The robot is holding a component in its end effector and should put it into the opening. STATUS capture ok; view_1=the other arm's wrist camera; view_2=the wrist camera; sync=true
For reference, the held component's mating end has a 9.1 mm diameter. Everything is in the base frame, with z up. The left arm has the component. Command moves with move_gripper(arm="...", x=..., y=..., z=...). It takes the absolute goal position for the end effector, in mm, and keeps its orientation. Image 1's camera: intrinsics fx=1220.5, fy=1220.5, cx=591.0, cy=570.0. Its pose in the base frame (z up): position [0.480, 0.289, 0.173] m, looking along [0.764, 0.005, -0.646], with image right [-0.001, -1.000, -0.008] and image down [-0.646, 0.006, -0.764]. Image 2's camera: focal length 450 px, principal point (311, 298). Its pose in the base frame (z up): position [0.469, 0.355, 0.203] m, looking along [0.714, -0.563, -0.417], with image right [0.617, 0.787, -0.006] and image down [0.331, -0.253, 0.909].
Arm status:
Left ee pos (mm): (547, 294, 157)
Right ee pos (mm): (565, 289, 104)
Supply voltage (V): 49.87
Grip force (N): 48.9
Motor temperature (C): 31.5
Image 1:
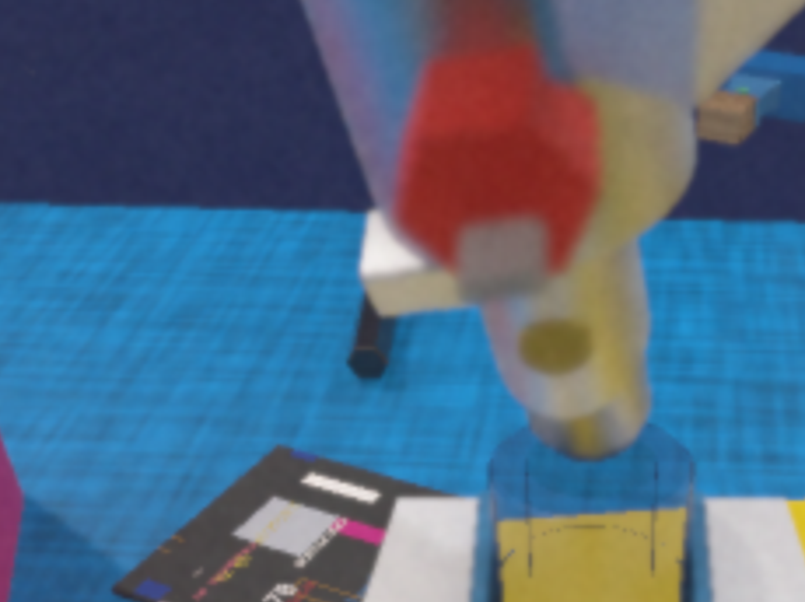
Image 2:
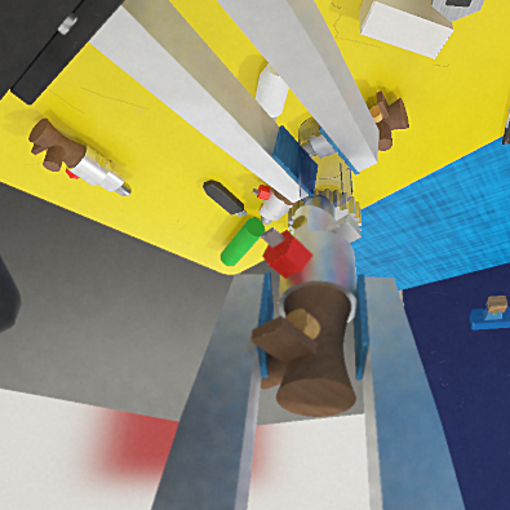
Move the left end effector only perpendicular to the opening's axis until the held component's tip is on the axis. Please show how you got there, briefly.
Now at (547, 294, 157)
Move by (3, 0, 0)
x: 547 + 3 = 550
y: 294 + 0 = 294
z: 157 + 0 = 157
Answer: move_gripper(arm="left", x=550, y=294, z=157)
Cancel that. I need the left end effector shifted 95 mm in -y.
move_gripper(arm="left", x=547, y=199, z=157)
